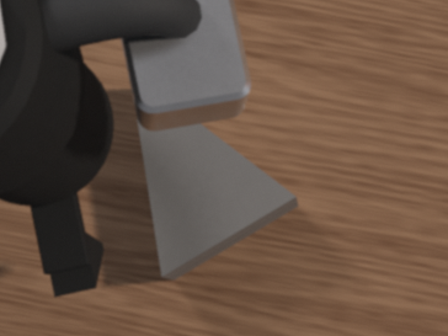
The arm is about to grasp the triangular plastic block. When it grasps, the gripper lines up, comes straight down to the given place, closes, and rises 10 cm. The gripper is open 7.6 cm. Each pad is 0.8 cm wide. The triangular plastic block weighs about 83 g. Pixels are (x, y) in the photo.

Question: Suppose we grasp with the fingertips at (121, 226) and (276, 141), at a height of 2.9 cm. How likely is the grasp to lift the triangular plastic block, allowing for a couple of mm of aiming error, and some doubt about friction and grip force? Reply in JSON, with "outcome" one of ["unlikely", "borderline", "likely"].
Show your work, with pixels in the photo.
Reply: Way in: clear.
The fingers overlap it by 0.4 cm from their tips.
Width at the pads: 4.8 cm
Once gripped, the pads press on it about 20° from head-on.
Weight: about 83 g
Center of mass: (200, 186), 0.1 cm horizontally from the middle of where it's gripped
The pads can hold that.
Answer: {"outcome": "likely"}
